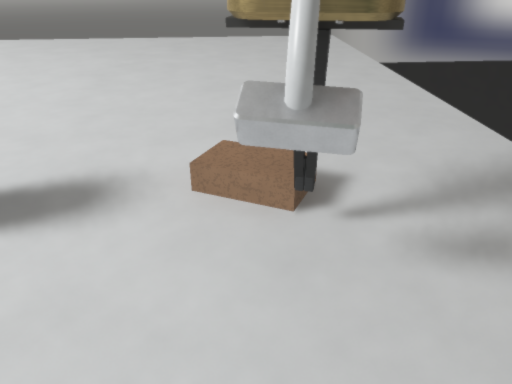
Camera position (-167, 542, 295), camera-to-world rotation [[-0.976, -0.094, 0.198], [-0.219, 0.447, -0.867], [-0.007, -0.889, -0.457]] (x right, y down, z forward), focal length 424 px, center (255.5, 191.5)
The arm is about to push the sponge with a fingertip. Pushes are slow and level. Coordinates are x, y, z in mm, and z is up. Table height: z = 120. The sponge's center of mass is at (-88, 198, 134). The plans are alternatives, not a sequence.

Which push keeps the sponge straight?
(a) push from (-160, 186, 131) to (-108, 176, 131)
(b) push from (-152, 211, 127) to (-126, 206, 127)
(b)
